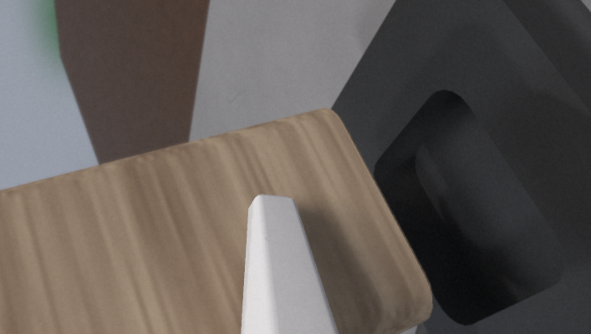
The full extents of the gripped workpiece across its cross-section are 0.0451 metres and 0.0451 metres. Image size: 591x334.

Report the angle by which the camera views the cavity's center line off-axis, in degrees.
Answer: 52
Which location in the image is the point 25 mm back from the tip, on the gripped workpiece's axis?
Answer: (236, 272)
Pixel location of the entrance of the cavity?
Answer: (451, 212)
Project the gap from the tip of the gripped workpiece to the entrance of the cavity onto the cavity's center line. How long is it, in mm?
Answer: 34 mm
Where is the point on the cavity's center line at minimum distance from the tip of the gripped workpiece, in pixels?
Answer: (333, 255)
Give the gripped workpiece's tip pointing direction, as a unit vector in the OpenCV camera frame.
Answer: [0.90, -0.23, 0.36]
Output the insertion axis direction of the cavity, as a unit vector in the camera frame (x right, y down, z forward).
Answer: [0.90, -0.23, 0.36]
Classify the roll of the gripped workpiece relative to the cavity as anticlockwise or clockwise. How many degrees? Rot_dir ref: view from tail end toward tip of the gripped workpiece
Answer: 1° clockwise
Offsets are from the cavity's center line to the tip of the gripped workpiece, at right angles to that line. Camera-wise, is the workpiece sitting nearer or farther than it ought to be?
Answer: nearer
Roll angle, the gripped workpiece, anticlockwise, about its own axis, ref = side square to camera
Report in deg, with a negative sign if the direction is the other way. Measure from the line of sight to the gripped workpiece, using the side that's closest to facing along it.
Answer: 12
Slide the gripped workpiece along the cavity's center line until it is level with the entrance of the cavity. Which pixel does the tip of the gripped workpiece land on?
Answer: (463, 193)
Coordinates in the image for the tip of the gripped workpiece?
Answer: (341, 236)
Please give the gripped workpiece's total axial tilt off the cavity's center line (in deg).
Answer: 0
